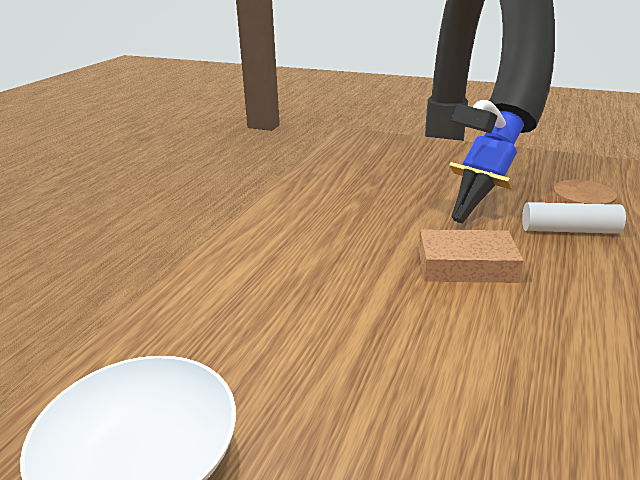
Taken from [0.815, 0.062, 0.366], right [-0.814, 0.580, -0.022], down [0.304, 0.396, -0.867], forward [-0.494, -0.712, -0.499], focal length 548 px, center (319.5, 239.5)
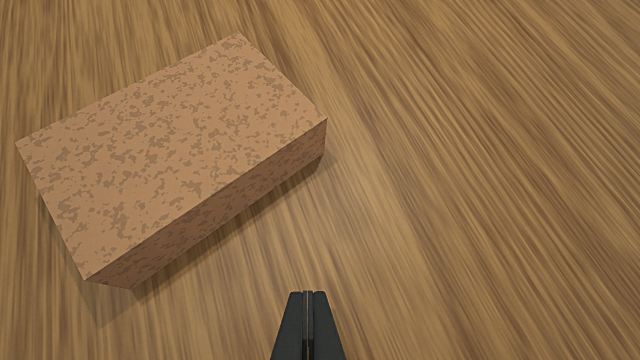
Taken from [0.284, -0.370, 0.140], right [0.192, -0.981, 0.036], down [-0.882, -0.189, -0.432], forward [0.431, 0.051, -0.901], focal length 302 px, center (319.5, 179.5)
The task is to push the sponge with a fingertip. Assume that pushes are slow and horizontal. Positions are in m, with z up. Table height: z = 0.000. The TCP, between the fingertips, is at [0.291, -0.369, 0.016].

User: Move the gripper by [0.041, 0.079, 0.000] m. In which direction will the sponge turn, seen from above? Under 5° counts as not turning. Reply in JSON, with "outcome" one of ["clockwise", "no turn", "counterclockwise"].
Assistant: {"outcome": "clockwise"}
